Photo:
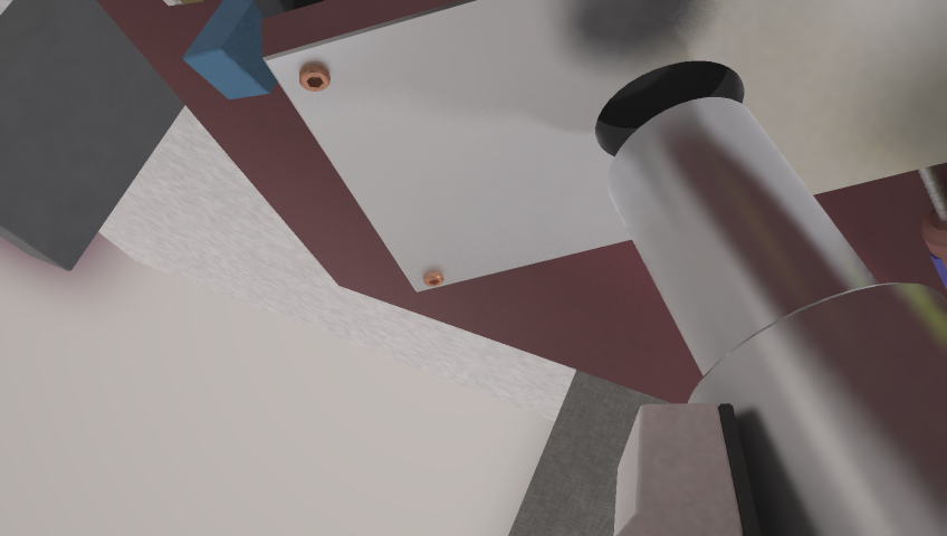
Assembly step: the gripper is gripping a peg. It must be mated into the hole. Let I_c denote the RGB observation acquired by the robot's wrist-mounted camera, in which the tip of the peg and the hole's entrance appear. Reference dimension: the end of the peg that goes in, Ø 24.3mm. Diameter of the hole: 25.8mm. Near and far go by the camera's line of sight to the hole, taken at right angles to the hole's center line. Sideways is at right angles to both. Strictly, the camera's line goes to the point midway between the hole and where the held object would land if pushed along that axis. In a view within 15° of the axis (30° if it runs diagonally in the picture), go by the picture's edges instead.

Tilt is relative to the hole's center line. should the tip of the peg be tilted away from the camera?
no
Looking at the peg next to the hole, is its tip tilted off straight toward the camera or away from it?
Its tip is tilted off away from the camera.
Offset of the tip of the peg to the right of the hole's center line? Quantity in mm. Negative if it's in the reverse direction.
-0.5
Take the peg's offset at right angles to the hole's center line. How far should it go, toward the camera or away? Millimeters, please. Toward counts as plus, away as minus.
-8.5 mm
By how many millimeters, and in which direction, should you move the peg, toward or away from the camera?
8.5 mm away from the camera
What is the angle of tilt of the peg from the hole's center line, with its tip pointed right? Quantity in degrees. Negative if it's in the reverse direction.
-9
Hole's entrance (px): [668, 115]
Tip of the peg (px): [681, 161]
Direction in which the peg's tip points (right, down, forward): [-0.26, -0.75, 0.61]
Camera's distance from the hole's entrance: 14.2 cm
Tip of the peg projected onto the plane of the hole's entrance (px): [655, 87]
